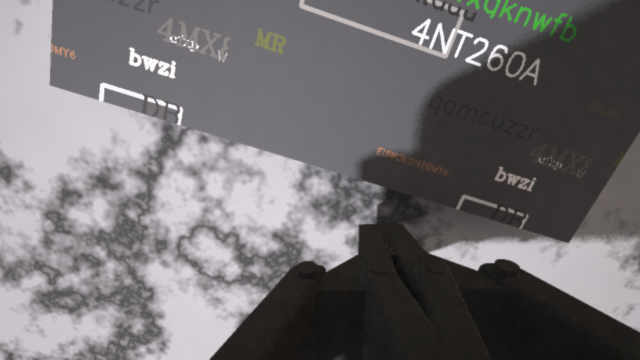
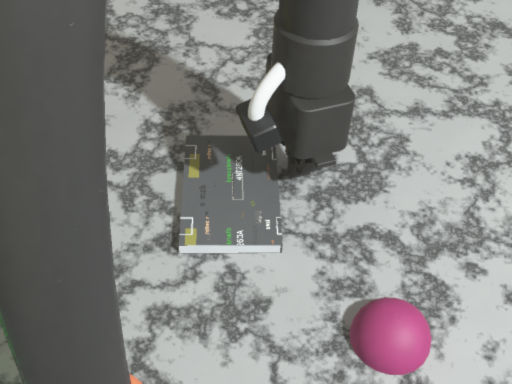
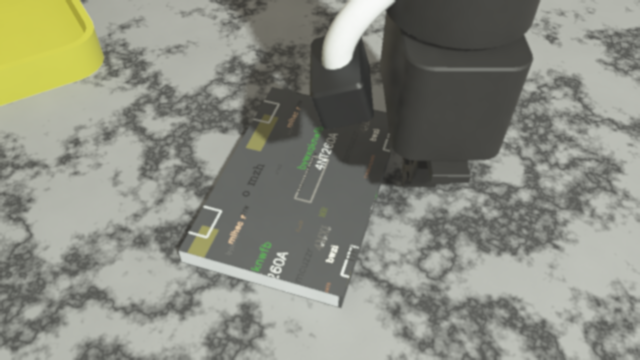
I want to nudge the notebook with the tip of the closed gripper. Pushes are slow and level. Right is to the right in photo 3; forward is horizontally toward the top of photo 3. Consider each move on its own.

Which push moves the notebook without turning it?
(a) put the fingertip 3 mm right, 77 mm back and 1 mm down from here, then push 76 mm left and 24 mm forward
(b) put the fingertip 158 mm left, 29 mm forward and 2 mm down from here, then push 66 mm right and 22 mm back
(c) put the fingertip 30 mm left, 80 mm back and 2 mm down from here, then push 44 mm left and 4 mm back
(b)

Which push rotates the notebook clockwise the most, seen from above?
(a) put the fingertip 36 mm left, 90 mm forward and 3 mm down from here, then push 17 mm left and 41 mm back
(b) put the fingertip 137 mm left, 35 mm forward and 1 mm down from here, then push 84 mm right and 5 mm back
(b)

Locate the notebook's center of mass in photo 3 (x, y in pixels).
(301, 182)

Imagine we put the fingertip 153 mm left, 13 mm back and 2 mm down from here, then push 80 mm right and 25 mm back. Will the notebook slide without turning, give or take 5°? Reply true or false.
false

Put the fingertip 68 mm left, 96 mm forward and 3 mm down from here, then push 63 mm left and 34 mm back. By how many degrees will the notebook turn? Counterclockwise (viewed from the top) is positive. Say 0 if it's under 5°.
24

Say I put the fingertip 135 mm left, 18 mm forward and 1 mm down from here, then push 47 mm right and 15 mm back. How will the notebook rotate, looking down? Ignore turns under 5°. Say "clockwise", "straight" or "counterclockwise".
straight

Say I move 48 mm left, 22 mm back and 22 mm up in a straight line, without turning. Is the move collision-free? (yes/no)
yes
